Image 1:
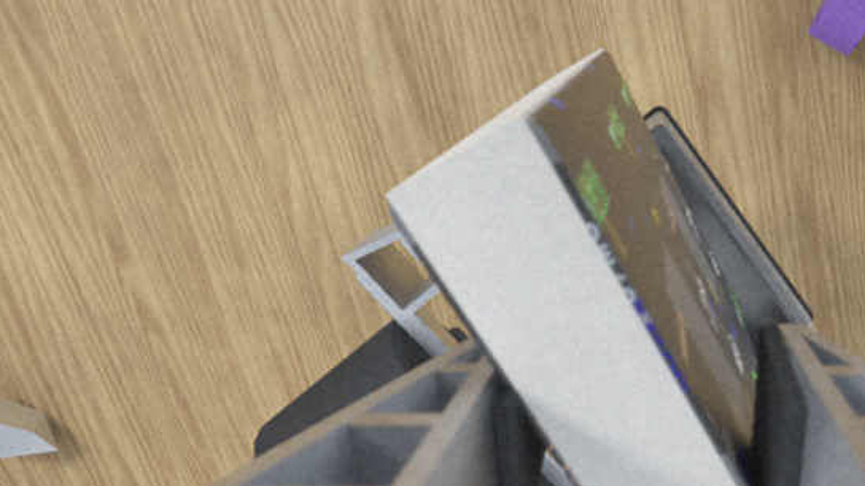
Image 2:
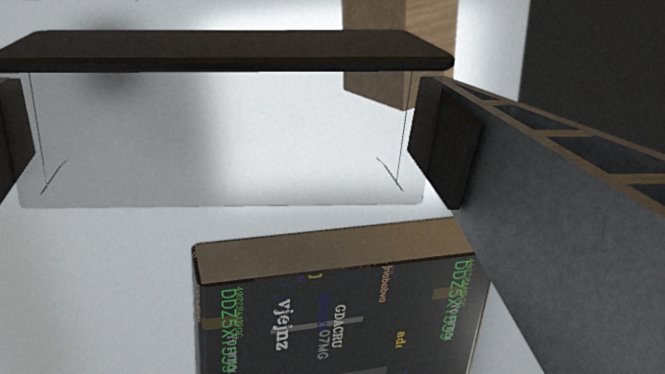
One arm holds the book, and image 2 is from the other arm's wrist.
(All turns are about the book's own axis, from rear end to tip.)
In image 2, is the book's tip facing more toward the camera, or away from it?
toward

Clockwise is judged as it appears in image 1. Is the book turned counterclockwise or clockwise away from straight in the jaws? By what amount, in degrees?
29° counterclockwise
